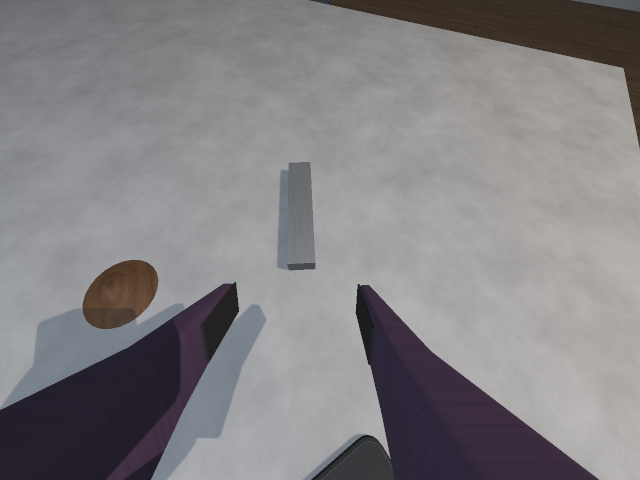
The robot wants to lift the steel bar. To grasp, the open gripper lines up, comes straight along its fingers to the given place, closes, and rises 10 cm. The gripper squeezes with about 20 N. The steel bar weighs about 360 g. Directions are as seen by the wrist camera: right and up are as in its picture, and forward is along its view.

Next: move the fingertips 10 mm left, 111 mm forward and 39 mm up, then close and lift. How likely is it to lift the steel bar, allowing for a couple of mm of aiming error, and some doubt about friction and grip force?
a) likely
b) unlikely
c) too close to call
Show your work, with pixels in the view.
Open fingertips: [269, 226] and [326, 227]
Their height above the table: 14 mm
Way in: clear.
The fingers overlap it by 10 mm from their tips.
Width at the pads: 24 mm
Once gripped, the pads press on it head-on.
Weight: about 360 g
Center of mass: [300, 211]
The pads can hold that.
Answer: a

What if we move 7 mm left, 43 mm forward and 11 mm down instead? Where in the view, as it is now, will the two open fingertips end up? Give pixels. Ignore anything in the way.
[250, 296] and [334, 297]

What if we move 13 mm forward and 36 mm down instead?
[246, 361] and [352, 363]

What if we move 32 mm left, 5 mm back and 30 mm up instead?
[160, 231] and [285, 232]

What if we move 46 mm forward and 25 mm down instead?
[263, 316] and [345, 317]
